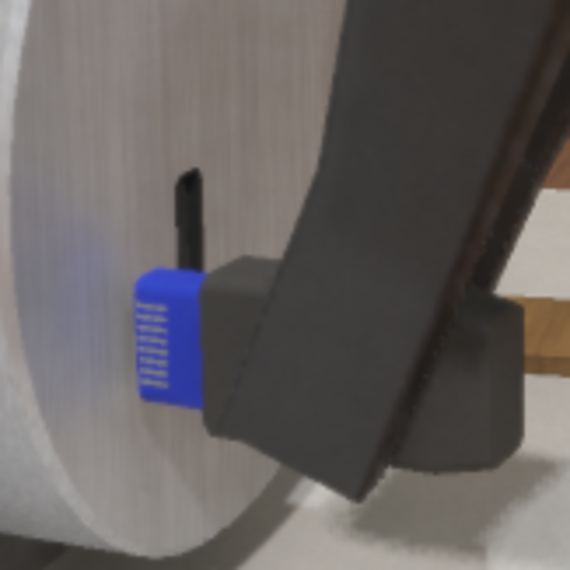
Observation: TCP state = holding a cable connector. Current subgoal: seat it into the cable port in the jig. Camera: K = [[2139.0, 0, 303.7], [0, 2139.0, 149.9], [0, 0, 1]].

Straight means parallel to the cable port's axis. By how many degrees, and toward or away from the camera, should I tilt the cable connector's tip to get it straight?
4.3 degrees, toward the camera.

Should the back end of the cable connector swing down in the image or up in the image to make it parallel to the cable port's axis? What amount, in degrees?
Up, 1.1°

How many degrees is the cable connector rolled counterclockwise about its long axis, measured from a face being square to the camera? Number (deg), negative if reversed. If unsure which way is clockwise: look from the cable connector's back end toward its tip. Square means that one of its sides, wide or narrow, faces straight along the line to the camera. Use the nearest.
20.9

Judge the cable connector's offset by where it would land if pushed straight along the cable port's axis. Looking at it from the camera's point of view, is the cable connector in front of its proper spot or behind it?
front
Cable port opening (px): (190, 233)
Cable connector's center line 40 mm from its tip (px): (500, 385)
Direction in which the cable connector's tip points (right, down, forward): [-0.88, -0.08, 0.46]
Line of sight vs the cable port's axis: 63.9°
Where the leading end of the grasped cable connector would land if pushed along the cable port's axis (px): (132, 331)
